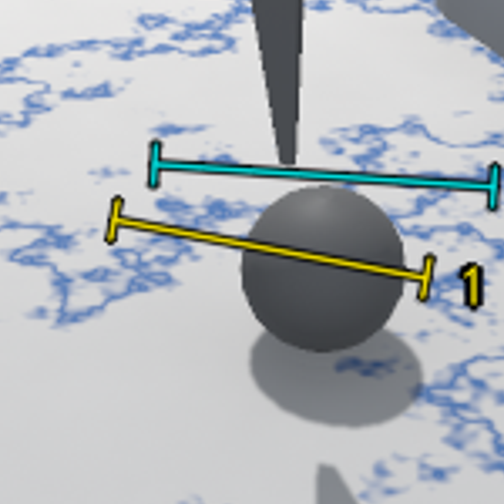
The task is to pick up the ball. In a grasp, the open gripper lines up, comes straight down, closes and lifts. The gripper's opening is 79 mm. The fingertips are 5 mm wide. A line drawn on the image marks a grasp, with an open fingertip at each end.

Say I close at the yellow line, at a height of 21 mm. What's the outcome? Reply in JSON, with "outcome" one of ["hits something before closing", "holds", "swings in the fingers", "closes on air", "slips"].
{"outcome": "holds"}
